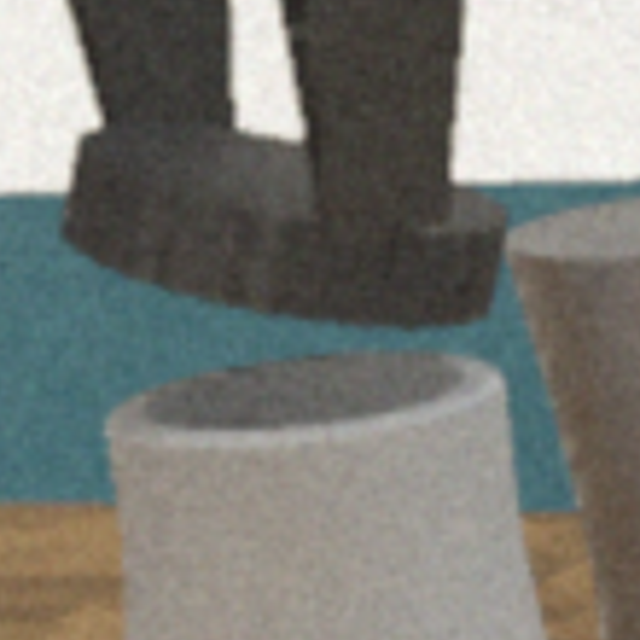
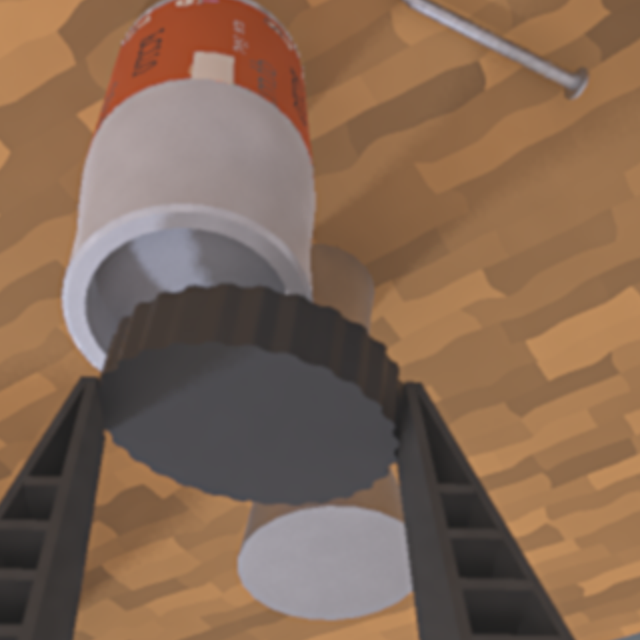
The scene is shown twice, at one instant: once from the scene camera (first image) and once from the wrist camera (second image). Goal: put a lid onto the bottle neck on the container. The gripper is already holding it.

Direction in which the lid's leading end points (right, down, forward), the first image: [-0.18, 0.96, 0.21]
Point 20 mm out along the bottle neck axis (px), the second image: [181, 379]
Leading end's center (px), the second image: [254, 379]
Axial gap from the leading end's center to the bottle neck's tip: 14.5 mm
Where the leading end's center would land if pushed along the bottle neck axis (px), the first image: [287, 373]
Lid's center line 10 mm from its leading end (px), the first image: [288, 197]
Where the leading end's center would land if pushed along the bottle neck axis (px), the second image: [254, 334]
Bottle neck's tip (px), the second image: [187, 315]
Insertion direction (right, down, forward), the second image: [0.01, -0.66, 0.75]
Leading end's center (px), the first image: [275, 268]

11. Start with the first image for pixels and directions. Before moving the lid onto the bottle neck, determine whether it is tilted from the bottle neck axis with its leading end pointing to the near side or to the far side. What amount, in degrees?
Far side, 2.3°

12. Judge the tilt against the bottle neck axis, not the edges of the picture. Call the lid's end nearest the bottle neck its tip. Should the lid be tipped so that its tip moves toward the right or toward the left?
Its tip should move toward the right.

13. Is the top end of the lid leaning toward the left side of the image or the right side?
Right side

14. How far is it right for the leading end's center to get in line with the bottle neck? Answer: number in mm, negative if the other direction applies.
1.9

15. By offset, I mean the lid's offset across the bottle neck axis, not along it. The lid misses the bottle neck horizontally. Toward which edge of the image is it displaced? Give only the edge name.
left
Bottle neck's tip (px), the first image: [304, 393]
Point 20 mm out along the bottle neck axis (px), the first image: [287, 246]

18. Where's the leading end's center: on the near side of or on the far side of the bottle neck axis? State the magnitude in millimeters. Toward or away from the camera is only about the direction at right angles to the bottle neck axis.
Far side, 14.9 mm

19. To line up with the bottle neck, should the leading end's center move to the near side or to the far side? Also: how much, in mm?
Near side, 14.9 mm

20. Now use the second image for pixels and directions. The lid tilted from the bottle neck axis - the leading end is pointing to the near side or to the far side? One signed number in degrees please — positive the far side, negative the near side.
-14.5

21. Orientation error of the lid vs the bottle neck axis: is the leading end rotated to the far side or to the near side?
Near side
